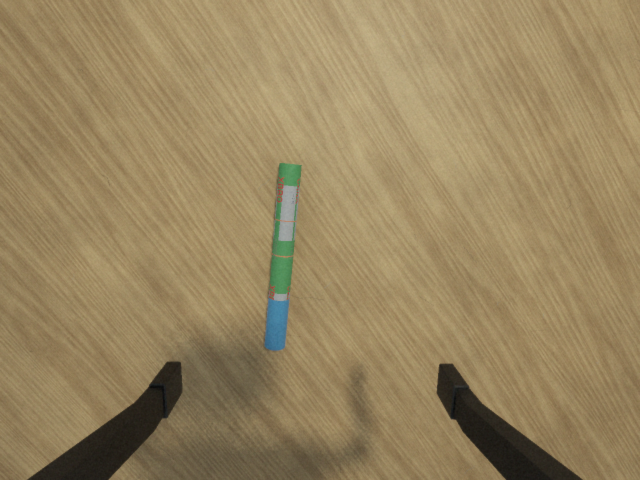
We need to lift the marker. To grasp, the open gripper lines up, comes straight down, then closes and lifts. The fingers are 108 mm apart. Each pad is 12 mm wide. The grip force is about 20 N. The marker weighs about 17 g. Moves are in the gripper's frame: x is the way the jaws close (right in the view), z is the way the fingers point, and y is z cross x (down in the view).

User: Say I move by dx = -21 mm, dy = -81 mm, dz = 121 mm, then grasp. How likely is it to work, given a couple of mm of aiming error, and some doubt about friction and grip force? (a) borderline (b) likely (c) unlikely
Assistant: a

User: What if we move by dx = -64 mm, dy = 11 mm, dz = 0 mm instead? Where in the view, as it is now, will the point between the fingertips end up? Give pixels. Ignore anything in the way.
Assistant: (160, 399)

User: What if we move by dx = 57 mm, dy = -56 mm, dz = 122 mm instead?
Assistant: (391, 213)

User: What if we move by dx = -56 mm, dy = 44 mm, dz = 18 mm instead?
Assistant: (195, 438)

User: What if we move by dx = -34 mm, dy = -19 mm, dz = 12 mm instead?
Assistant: (235, 323)

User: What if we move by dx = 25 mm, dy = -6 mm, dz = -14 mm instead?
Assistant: (375, 384)

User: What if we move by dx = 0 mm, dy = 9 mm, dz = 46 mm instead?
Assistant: (311, 344)

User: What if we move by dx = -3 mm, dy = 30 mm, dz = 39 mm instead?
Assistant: (304, 387)
